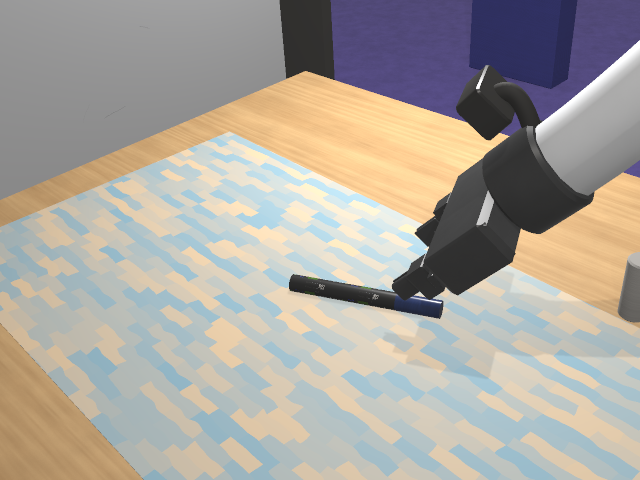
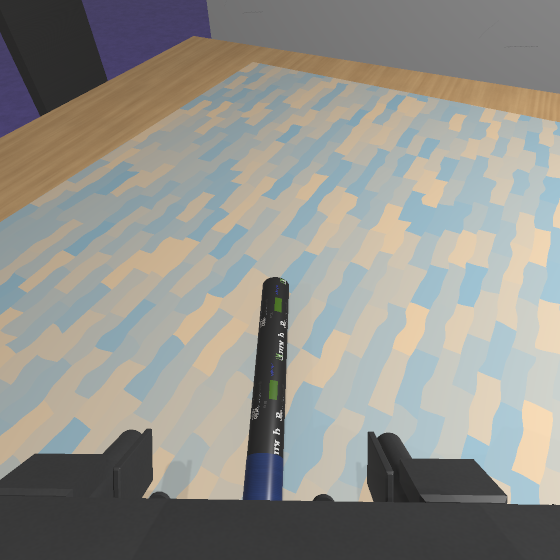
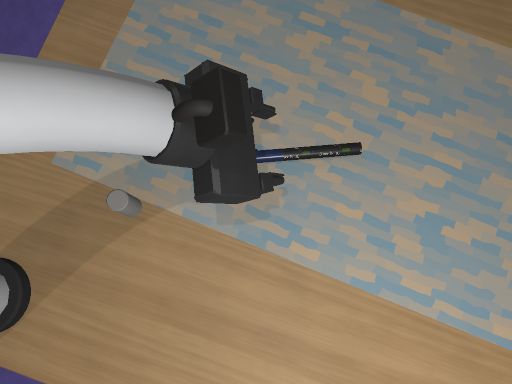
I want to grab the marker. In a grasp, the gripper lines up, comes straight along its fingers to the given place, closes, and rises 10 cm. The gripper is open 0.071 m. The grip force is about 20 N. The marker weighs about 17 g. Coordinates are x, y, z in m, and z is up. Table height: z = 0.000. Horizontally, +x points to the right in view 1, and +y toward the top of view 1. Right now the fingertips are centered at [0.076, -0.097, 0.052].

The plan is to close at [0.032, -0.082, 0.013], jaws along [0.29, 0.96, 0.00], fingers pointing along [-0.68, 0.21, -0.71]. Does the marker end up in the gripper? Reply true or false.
true
